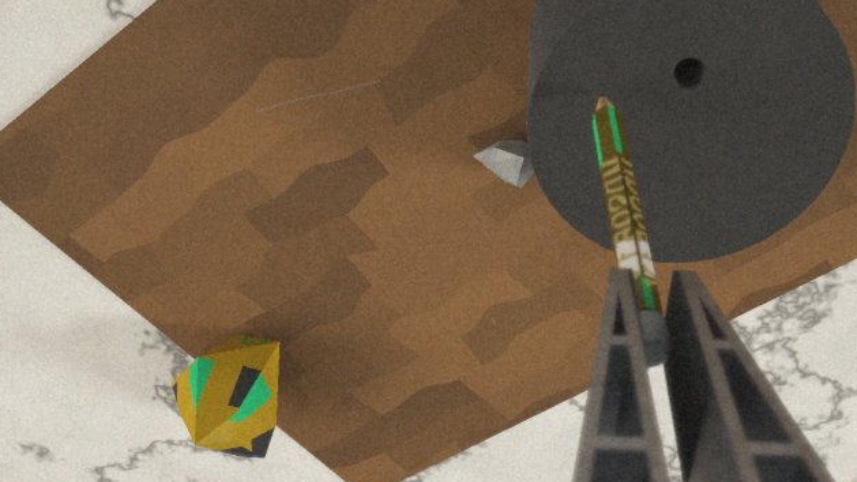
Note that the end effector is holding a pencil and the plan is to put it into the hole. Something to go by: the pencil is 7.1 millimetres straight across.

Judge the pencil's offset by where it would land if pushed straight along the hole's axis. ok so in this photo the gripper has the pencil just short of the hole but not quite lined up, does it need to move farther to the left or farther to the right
farther to the right
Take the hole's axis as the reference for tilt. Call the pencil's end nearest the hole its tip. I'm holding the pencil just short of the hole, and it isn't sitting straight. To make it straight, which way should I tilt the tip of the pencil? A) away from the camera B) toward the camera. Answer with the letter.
A
